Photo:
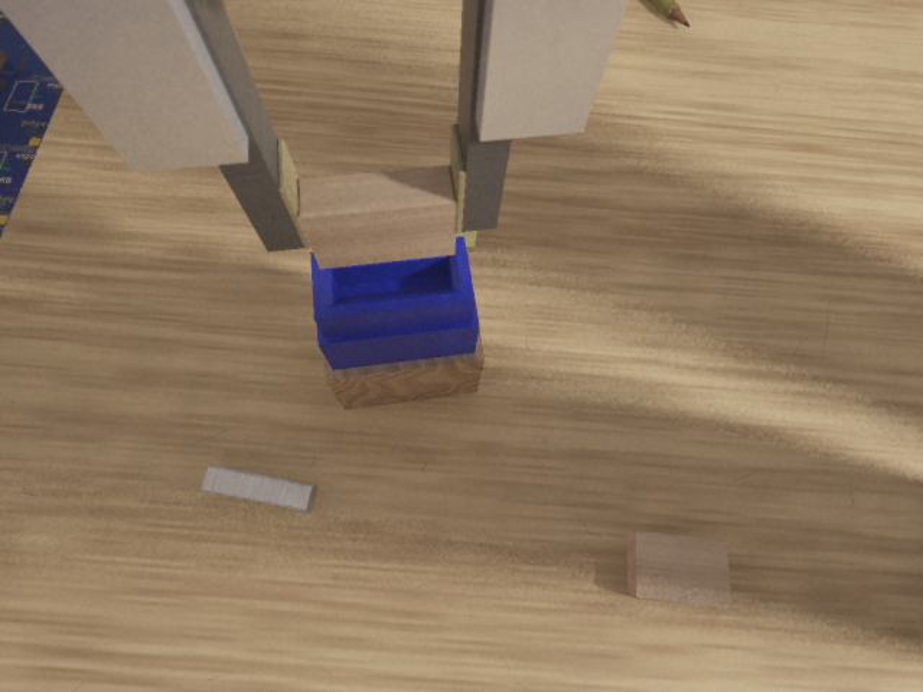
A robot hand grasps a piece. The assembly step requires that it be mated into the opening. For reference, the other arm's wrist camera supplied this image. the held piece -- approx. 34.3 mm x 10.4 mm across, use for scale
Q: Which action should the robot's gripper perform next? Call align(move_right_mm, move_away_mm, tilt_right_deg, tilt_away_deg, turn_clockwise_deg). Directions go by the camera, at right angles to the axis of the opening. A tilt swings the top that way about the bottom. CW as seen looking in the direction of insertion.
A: align(0.0, 0.3, 0, 0, 0)

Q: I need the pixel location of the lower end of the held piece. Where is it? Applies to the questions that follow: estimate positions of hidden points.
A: (386, 245)

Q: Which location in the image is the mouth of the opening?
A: (391, 276)

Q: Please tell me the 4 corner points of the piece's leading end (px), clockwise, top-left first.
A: (321, 237), (447, 224), (451, 253), (323, 267)

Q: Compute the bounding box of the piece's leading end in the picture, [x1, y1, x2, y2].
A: [321, 224, 451, 267]

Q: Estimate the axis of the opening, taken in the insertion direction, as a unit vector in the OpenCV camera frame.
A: [-0.04, 0.35, 0.94]

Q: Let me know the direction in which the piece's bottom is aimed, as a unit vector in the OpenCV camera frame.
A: [-0.04, 0.35, 0.94]

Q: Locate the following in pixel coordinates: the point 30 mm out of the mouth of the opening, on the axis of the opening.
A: (381, 216)

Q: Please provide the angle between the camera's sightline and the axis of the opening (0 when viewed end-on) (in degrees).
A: 28

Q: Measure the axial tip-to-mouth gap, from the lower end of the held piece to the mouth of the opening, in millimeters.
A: 17

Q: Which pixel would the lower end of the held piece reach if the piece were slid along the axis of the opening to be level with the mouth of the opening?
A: (391, 277)

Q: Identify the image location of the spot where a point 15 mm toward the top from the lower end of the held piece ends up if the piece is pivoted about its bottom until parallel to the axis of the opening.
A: (380, 211)
